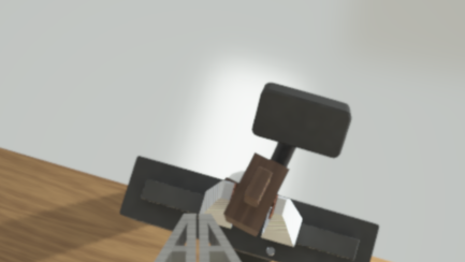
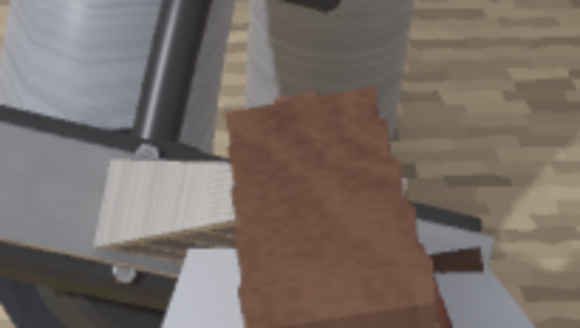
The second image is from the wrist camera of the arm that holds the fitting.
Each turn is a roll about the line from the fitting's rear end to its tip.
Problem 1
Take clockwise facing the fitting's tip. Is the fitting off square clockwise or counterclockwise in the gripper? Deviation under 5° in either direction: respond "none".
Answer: clockwise
